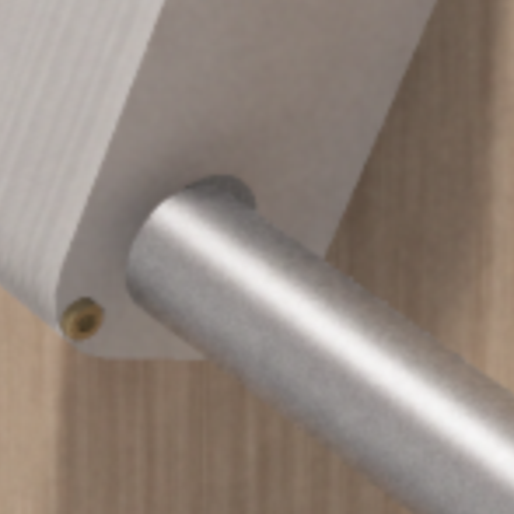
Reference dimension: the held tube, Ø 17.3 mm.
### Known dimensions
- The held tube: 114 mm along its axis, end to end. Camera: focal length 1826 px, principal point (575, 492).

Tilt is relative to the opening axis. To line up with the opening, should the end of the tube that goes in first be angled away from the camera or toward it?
away
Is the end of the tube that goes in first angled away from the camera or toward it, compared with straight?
toward
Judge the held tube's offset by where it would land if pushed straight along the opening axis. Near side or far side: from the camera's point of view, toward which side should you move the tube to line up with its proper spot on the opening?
Far side
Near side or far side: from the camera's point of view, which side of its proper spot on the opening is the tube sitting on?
Near side
